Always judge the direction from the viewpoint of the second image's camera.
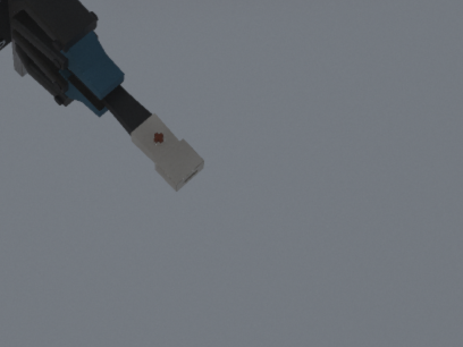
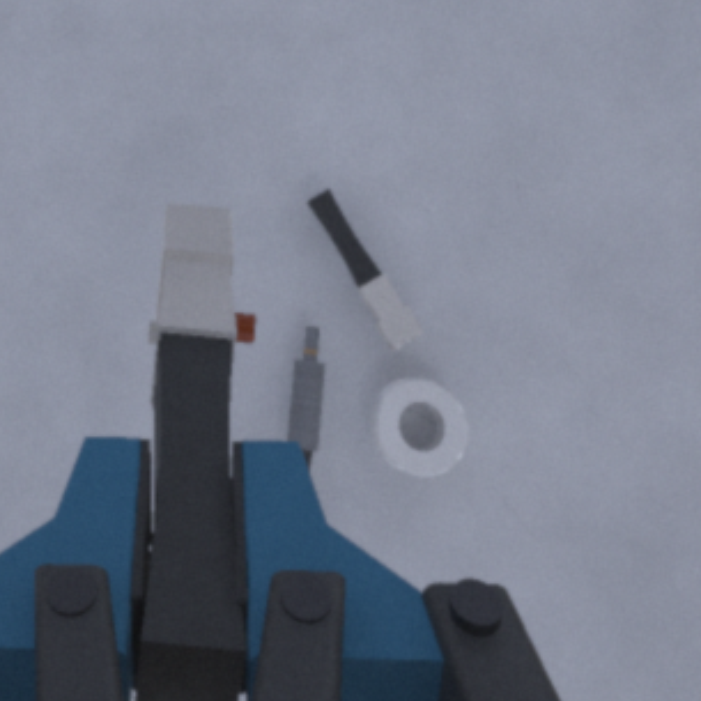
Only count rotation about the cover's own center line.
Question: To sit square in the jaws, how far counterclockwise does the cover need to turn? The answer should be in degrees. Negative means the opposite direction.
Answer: 5
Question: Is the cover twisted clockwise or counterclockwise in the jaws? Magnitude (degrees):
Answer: clockwise, 5 deg
